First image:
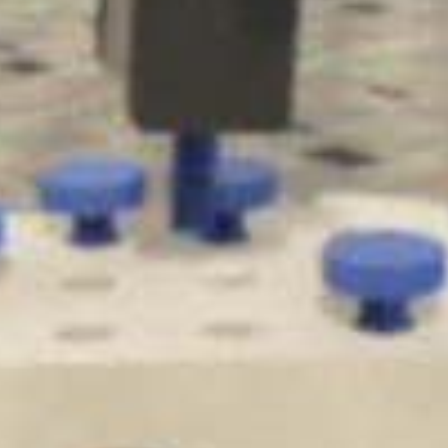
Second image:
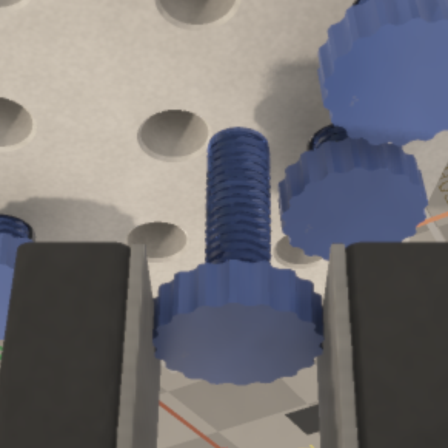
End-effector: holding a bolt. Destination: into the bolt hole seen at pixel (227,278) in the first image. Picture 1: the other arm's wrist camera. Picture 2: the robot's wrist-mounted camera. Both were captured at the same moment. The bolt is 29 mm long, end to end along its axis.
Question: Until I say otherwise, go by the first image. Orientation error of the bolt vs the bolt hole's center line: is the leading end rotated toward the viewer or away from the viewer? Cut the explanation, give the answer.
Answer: Away
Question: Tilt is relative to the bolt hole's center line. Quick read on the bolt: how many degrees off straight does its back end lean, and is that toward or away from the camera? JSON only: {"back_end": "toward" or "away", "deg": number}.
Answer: {"back_end": "toward", "deg": 4}
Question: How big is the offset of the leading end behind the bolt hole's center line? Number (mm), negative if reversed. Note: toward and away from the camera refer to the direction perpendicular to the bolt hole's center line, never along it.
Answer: 7.0
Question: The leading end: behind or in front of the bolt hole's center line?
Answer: Behind
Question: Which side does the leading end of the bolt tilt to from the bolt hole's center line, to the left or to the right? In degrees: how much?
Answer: Left, 4°
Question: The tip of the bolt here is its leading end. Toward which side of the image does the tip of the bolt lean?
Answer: Left
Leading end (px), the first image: (190, 228)
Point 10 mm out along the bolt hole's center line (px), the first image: (227, 220)
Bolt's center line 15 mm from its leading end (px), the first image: (195, 142)
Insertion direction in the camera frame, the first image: [0.02, 0.92, 0.39]
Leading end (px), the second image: (238, 145)
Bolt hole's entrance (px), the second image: (174, 136)
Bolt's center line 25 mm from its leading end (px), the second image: (237, 319)
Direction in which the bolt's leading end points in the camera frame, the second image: [0.00, -0.85, 0.53]
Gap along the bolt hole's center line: 6.6 mm
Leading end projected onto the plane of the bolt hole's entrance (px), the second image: (234, 108)
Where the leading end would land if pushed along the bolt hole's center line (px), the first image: (191, 265)
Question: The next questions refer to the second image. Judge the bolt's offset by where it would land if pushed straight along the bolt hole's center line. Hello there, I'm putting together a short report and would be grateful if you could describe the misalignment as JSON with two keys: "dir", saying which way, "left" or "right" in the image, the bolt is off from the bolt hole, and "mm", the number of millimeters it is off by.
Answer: {"dir": "right", "mm": 8.1}
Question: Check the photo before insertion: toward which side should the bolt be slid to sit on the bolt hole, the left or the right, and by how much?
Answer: The left, 8.1 mm
